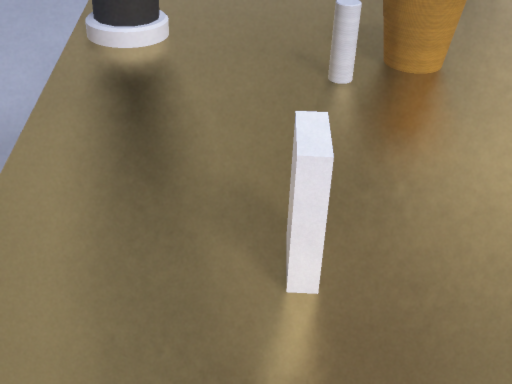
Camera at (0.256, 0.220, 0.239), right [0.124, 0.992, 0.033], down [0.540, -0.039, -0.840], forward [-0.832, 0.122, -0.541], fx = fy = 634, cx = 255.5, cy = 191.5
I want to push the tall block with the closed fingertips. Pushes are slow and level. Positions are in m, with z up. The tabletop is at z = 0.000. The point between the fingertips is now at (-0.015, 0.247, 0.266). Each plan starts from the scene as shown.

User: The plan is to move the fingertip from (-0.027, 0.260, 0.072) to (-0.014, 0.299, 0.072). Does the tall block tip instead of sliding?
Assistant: Yes

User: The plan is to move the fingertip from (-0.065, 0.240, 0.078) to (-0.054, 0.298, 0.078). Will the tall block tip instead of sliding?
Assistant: Yes.
